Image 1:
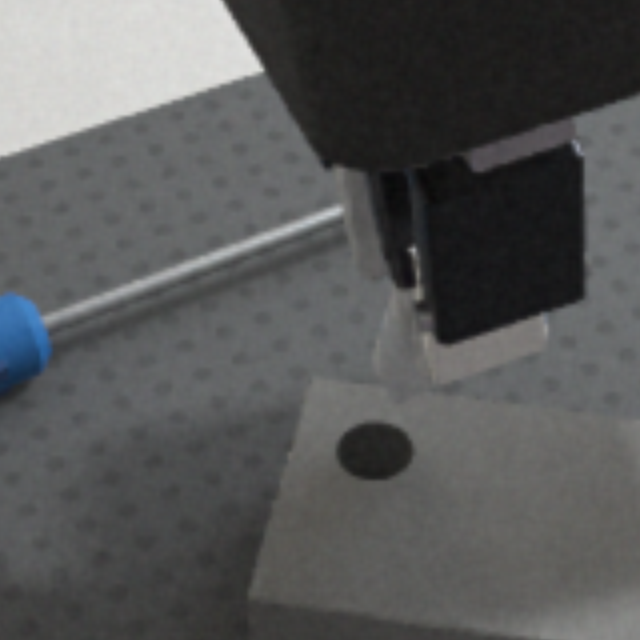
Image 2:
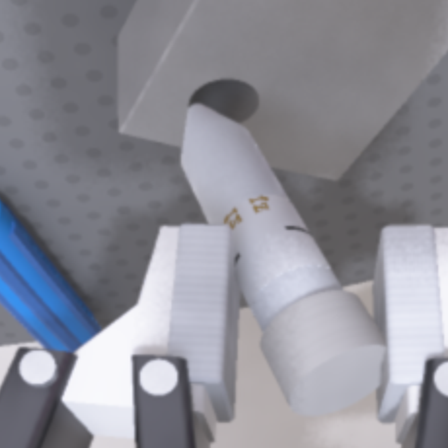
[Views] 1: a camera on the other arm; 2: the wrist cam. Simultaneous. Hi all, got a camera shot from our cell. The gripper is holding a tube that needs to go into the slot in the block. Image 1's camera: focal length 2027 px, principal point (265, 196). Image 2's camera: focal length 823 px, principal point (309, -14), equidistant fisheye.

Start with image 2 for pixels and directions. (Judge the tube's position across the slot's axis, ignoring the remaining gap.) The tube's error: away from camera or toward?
Toward the camera.
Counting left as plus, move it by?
-5 mm
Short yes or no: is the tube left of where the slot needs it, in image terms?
Yes
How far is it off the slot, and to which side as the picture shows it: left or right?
5 mm to the left
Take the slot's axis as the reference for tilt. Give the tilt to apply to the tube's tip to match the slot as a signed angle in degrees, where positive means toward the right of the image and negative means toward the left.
+14°
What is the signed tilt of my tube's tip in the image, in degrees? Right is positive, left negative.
-14°
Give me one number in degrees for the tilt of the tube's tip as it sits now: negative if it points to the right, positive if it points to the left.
+14°
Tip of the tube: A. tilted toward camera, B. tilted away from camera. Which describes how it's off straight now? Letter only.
B
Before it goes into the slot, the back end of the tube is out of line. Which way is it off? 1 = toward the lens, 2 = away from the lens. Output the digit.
1
